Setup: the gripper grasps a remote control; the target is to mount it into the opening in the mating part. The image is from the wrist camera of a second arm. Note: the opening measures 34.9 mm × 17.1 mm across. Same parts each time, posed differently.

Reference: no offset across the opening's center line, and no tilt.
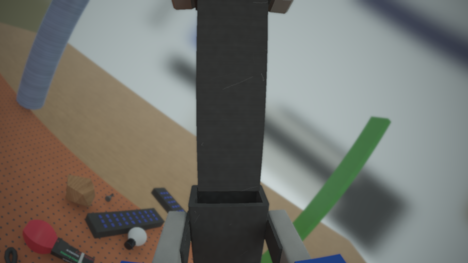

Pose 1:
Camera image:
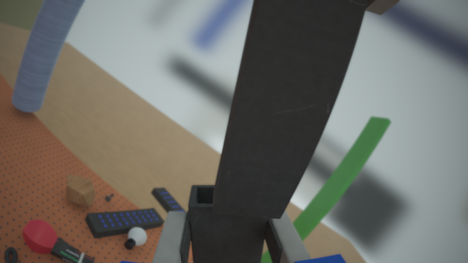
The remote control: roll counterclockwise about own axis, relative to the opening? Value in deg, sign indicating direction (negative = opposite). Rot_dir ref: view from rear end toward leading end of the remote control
-1

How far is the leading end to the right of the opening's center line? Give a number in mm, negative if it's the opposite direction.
9

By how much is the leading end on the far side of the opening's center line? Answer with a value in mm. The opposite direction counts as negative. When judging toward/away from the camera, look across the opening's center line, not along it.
-17

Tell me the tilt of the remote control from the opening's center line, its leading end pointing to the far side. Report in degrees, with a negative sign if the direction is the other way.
16

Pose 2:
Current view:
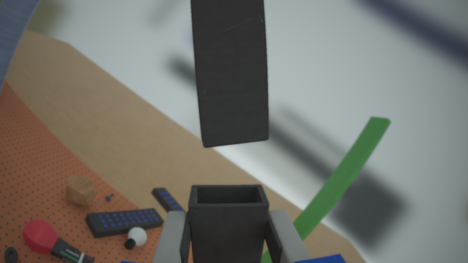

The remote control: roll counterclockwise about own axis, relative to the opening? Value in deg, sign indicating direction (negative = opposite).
7

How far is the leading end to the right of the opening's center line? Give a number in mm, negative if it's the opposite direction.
2

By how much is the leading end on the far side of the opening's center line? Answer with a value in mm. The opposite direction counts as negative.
0

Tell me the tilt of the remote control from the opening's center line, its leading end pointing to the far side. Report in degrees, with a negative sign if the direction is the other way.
4

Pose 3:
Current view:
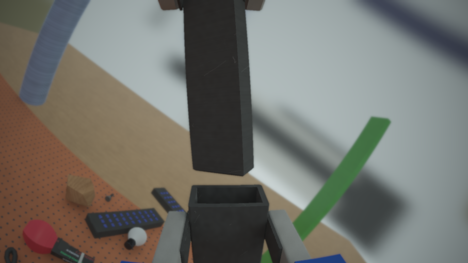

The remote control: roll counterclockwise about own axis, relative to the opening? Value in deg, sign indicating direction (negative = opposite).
-32

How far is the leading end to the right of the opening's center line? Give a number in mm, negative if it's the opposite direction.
-3

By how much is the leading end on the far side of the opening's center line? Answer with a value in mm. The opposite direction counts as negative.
7

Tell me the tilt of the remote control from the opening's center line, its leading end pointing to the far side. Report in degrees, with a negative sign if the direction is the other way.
-7
